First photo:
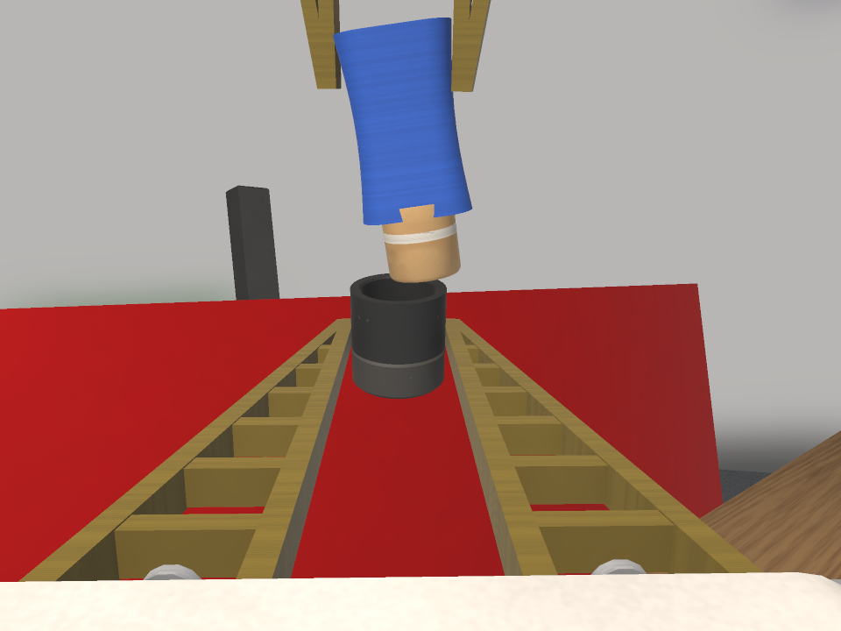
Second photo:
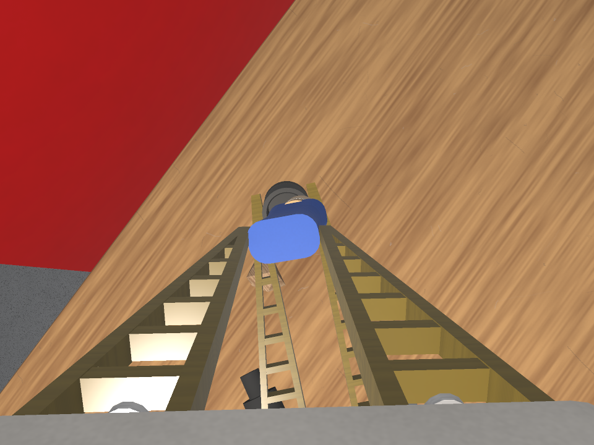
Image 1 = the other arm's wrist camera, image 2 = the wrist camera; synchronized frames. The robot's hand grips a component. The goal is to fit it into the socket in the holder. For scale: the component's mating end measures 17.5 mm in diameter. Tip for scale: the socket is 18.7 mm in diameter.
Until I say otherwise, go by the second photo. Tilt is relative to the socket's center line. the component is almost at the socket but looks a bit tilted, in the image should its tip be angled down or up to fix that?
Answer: its tip should be angled up.
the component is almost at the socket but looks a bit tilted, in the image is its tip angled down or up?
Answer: its tip is angled down.
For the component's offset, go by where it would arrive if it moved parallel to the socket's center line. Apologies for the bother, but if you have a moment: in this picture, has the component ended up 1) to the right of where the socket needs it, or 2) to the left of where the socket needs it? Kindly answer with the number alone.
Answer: 1
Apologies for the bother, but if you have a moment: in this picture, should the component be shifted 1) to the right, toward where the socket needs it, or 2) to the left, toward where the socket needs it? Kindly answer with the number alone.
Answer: 2
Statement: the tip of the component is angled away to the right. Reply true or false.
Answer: true
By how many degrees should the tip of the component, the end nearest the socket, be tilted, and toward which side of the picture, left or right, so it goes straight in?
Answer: 9° to the left
